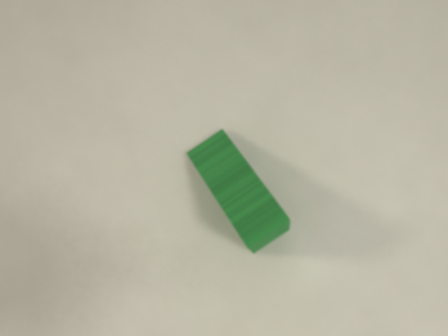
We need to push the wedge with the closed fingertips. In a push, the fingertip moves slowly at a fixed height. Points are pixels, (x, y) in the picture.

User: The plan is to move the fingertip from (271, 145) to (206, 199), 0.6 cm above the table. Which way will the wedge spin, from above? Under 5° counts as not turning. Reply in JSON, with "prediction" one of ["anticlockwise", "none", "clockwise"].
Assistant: {"prediction": "anticlockwise"}

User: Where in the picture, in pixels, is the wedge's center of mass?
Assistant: (245, 202)

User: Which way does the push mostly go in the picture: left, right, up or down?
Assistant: left
